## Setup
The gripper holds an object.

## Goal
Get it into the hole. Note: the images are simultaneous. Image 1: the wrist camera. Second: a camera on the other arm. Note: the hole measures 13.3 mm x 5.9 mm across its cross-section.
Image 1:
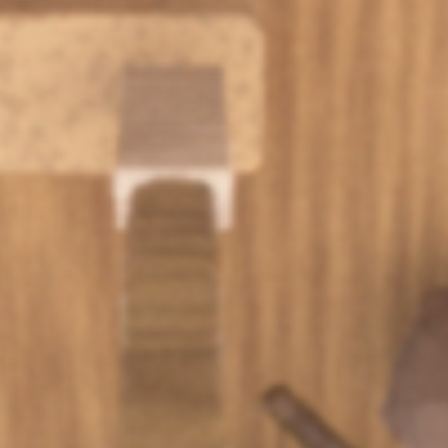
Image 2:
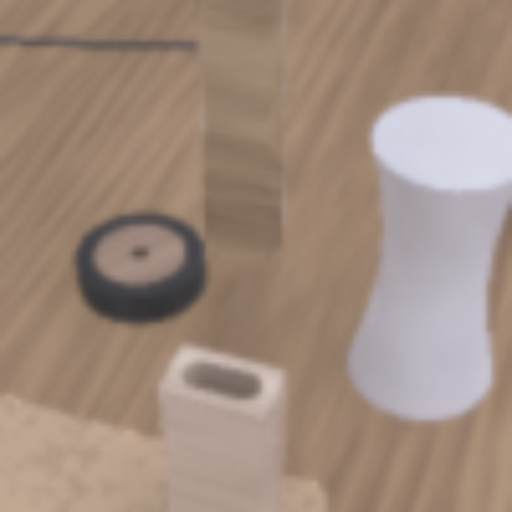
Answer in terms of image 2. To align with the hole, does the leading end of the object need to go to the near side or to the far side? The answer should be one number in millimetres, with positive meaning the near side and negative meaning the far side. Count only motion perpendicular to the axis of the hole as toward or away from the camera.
10
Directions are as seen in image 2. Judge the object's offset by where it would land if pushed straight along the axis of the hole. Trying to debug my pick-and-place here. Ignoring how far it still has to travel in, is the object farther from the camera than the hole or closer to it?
Farther
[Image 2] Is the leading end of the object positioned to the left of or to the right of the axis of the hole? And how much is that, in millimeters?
right, 4 mm
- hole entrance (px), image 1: (173, 197)
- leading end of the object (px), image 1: (171, 187)
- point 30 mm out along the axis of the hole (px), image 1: (173, 308)
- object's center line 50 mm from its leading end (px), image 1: (171, 409)
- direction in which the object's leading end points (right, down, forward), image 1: [0.00, -0.32, 0.95]
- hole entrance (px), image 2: (222, 380)
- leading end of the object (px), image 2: (243, 256)
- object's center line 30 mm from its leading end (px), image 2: (242, 88)
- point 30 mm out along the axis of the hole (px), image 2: (217, 233)
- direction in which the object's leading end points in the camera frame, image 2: [-0.03, 0.73, 0.69]
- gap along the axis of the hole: 17 mm
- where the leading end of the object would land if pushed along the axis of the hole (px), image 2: (244, 333)
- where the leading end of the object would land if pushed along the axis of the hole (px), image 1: (171, 132)
